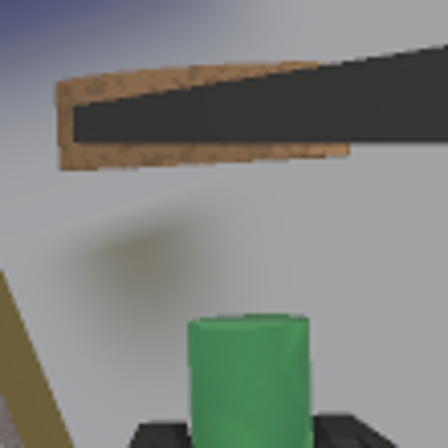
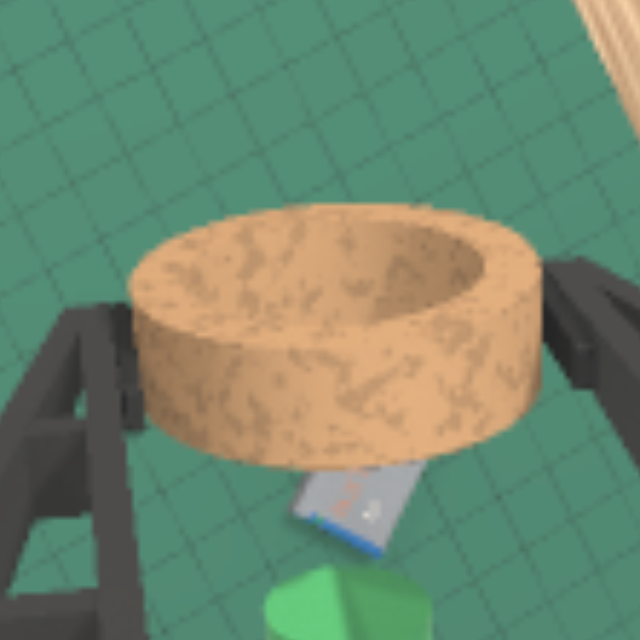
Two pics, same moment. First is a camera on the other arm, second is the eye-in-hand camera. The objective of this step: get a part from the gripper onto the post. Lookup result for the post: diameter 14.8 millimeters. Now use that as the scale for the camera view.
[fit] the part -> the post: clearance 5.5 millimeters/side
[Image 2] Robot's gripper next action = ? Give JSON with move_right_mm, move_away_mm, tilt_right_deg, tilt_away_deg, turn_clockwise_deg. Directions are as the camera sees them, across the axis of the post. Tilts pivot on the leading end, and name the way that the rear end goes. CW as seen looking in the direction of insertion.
{"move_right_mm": -0.3, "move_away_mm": -5.3, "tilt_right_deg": 0, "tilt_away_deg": 0, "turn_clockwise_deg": 0}
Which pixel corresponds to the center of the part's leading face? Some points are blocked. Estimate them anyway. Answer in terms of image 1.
(202, 164)
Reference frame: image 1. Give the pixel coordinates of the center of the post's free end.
(247, 320)
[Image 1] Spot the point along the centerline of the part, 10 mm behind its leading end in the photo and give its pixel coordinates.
(199, 80)
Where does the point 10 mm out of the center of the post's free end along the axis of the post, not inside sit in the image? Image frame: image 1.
(244, 238)
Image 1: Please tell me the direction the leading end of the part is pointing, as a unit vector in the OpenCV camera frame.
[0.05, 0.99, 0.13]
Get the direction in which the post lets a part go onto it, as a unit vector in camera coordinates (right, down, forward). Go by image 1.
[0.05, 0.99, 0.13]
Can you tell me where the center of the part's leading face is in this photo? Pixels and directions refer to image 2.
(338, 382)
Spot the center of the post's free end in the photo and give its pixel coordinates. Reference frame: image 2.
(347, 606)
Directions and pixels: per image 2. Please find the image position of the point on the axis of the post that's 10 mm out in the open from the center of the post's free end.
(341, 504)
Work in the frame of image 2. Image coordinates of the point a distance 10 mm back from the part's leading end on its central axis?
(331, 275)
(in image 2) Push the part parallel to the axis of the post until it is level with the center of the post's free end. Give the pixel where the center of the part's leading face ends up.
(349, 576)
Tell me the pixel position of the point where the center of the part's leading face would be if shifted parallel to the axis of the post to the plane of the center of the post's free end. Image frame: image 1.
(208, 320)
